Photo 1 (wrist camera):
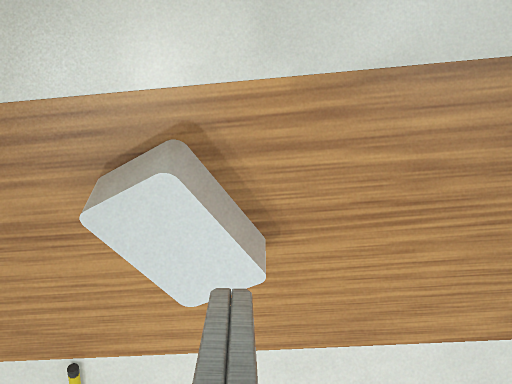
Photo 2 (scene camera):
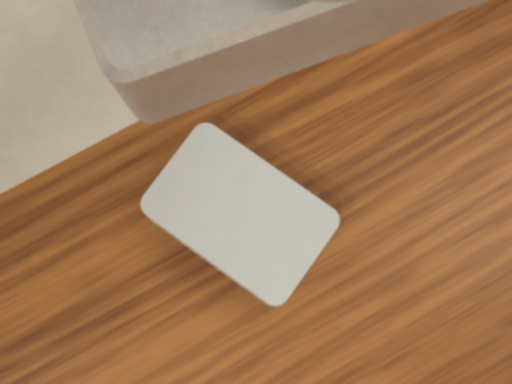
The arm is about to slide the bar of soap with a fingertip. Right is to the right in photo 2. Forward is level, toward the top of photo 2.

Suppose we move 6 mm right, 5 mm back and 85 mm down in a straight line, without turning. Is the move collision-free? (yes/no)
no
